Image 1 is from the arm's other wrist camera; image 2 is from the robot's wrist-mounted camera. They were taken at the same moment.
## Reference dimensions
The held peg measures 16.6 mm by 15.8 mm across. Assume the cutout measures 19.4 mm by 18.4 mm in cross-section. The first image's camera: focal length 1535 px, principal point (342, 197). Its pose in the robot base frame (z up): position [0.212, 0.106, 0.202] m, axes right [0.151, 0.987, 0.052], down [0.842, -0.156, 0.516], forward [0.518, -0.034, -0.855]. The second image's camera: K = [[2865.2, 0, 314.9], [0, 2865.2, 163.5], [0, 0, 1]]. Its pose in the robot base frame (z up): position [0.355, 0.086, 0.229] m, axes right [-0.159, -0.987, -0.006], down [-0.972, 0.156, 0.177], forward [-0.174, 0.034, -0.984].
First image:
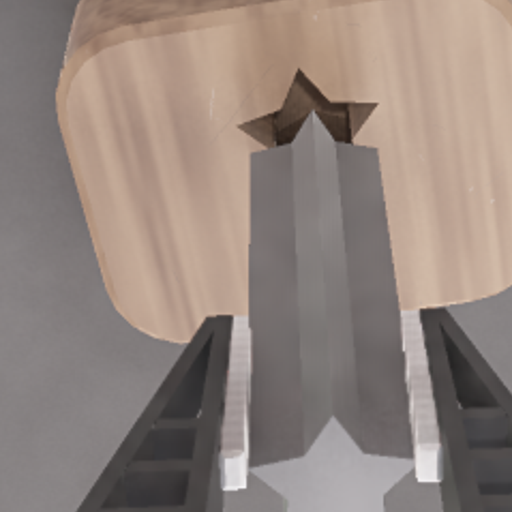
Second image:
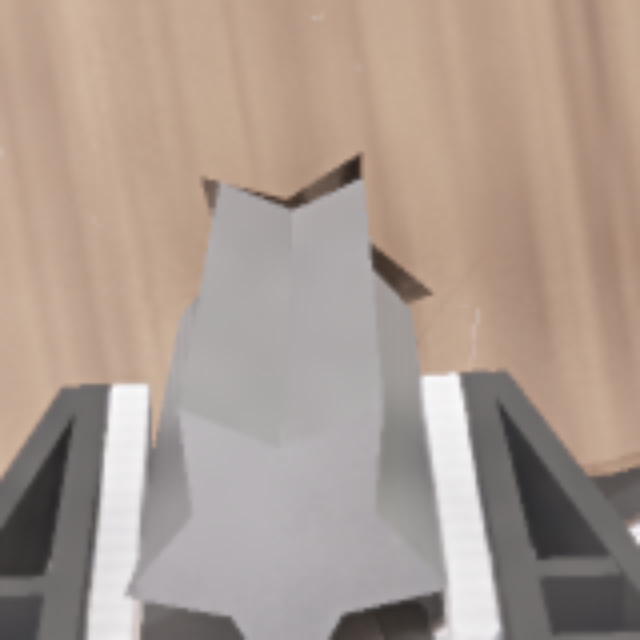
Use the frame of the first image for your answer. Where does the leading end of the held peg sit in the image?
(314, 168)
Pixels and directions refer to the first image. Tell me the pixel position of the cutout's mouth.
(310, 135)
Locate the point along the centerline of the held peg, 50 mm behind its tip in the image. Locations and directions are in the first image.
(330, 411)
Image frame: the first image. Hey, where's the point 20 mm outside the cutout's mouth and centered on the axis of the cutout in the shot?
(316, 213)
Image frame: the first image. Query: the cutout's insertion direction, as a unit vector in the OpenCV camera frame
[-0.05, -0.52, 0.85]
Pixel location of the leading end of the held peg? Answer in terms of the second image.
(294, 276)
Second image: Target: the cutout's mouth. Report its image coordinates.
(298, 272)
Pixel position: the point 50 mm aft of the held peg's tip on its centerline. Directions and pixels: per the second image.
(287, 477)
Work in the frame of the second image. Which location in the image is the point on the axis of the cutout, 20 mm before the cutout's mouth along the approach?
(295, 336)
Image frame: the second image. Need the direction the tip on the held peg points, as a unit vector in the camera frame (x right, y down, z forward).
[0.00, -0.18, 0.98]
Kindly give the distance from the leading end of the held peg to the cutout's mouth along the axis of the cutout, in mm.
7 mm
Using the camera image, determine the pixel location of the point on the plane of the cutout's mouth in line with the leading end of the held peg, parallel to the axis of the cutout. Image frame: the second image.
(296, 256)
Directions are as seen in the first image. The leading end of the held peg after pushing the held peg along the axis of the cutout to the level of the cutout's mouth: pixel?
(312, 143)
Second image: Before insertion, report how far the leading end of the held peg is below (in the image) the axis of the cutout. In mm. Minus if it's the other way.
-1
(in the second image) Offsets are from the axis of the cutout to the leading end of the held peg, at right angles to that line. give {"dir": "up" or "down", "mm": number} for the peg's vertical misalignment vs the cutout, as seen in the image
{"dir": "up", "mm": 1}
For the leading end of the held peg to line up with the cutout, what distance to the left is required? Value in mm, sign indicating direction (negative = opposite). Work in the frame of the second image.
0
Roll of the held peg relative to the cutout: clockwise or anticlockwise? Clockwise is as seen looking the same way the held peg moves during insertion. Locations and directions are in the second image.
clockwise
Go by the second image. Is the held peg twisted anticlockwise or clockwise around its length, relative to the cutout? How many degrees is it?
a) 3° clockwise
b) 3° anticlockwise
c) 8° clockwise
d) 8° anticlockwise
c
